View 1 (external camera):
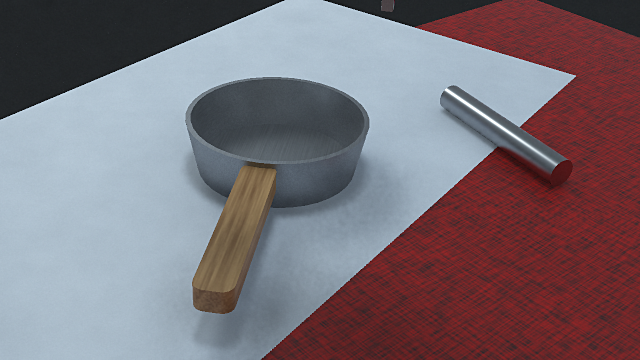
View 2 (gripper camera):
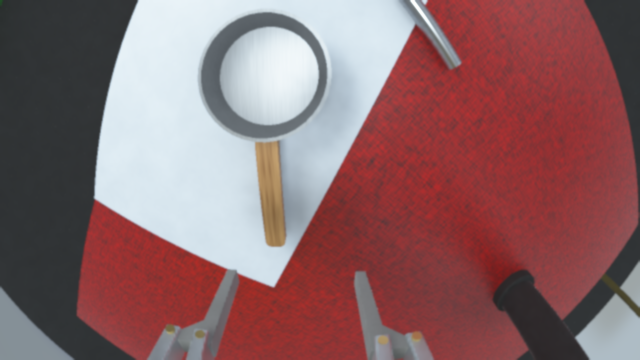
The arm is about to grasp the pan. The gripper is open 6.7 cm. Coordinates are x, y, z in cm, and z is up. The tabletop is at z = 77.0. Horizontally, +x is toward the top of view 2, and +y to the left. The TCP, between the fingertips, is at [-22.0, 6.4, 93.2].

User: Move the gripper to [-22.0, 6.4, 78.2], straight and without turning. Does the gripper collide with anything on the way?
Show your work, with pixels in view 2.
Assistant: Path of the gripper's tip: [295, 278] to [304, 181]
Height above the table: 16.2 cm to 1.2 cm
After 13.0 cm, a finger hits the pan at [265, 193].
Answer: Yes.

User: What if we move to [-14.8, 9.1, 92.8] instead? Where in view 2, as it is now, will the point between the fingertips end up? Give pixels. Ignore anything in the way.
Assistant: [235, 152]

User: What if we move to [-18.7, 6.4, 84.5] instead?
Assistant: [300, 172]
